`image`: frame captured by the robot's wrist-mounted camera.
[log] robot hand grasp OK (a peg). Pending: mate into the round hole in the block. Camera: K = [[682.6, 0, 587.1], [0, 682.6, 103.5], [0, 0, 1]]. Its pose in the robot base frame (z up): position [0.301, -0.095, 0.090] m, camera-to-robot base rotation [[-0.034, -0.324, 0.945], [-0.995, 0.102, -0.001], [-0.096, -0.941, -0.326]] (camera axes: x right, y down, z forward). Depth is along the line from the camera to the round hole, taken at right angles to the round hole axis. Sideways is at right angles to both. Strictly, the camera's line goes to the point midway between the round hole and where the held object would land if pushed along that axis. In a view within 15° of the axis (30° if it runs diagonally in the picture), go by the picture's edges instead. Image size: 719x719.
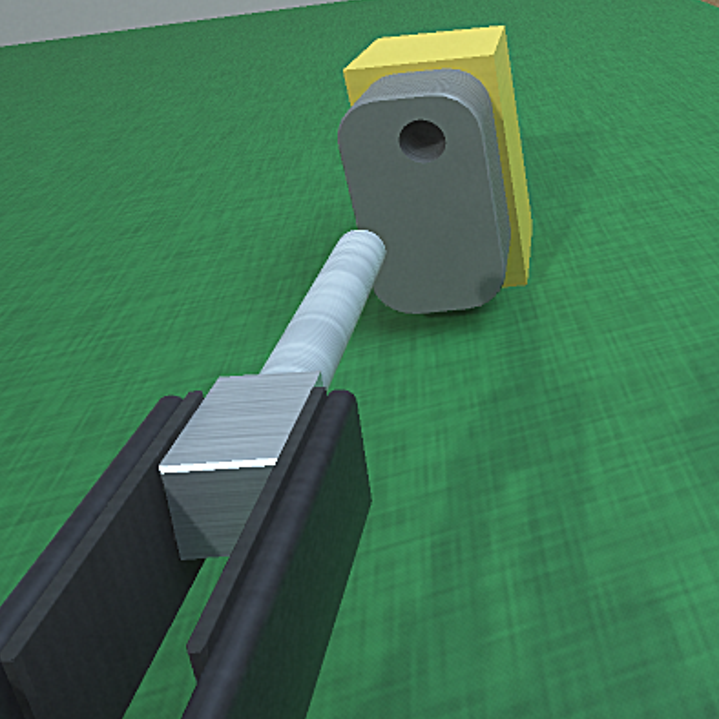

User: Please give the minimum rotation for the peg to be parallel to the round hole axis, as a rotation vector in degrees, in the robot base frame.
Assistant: [0, -3, -3]
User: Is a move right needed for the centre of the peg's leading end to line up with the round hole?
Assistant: yes
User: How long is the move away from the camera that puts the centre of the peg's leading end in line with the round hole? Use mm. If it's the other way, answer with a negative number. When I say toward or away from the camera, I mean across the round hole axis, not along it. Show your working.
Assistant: Tip at (360, 251), round hole at (422, 141)
Gap along the axis ≈ 52.6 mm
Pushed straight in, it lands at (413, 151)
Its miss has a component of 12.8 px farther from the camera
Scale that way ≈ 3.31 px/mm
Offset = 12.8 / 3.31 = 3.9 mm
Final answer: -3.9
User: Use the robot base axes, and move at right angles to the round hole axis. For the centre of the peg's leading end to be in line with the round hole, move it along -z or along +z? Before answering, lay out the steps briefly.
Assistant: Move right ≈ 0.8 mm, along [0.00, -0.82, -0.57]
Move farther from the camera ≈ -3.9 mm, along [0.00, 0.57, -0.82]
z: 0.8 × -0.57 + -3.9 × -0.82 = 2.7 mm
Final answer: +z
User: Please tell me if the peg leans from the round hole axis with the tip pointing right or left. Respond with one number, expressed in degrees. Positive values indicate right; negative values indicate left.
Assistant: 0
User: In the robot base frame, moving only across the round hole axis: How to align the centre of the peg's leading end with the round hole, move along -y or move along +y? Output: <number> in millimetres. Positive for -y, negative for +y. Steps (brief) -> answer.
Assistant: Move right ≈ 0.8 mm, along [0.00, -0.82, -0.57]
Move farther from the camera ≈ -3.9 mm, along [0.00, 0.57, -0.82]
y: 0.8 × -0.82 + -3.9 × 0.57 = -2.9 mm
Final answer: +2.9
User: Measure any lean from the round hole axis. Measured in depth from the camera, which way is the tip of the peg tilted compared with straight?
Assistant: Away from the camera
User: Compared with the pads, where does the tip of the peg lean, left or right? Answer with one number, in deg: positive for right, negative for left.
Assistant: -3
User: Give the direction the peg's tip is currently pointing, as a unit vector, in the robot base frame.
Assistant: [1.00, 0.05, -0.06]
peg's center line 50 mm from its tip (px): (271, 427)
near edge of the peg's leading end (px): (371, 232)
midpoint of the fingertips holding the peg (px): (271, 449)
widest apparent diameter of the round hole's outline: 47 px
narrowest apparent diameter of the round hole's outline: 42 px
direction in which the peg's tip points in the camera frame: [-0.08, -0.26, 0.96]
